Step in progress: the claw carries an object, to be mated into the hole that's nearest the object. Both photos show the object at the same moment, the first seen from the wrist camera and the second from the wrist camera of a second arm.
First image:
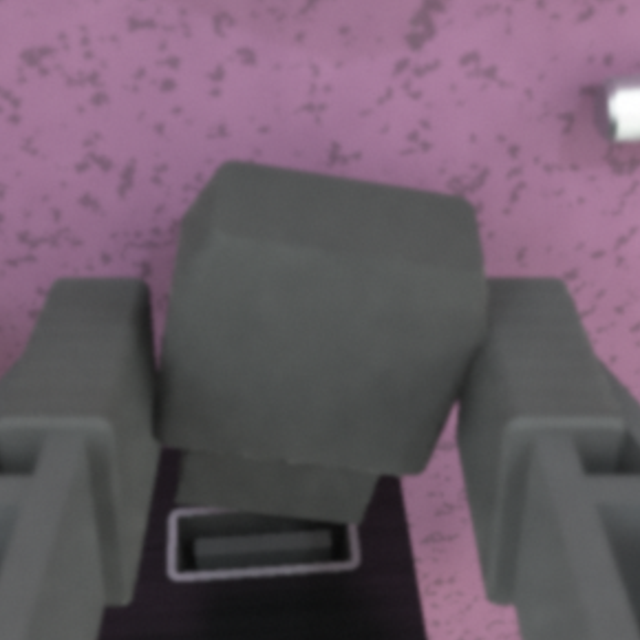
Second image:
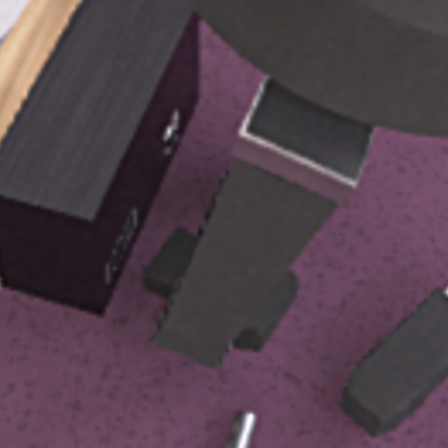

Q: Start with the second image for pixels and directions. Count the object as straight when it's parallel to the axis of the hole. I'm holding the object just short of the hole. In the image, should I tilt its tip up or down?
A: Down
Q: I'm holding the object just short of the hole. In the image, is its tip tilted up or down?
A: Up
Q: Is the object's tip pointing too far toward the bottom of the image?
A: No
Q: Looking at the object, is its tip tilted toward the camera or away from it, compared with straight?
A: away
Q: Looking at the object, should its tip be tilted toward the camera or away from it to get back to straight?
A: toward
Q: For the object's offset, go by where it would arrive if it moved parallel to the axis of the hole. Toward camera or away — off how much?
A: 1.7 mm toward the camera.
